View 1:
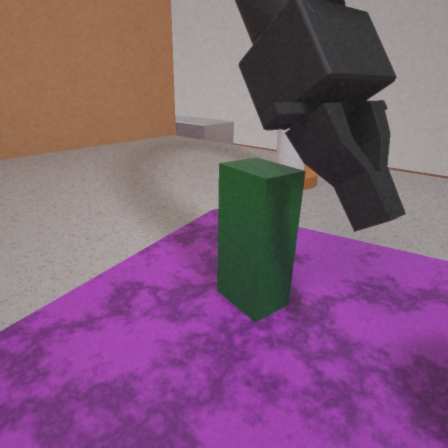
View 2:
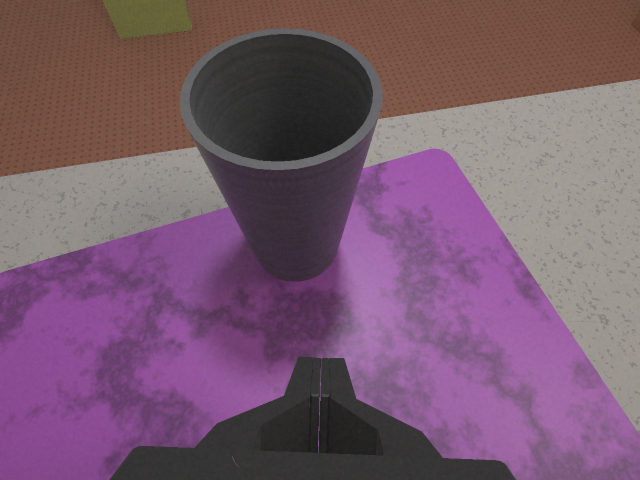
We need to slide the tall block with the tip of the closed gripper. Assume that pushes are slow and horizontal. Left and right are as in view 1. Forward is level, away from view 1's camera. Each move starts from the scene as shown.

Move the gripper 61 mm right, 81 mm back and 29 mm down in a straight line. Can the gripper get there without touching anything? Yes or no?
No

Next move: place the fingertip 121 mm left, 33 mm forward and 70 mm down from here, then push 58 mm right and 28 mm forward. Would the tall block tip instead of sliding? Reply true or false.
false

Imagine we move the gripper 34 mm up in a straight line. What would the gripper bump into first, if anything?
Nothing
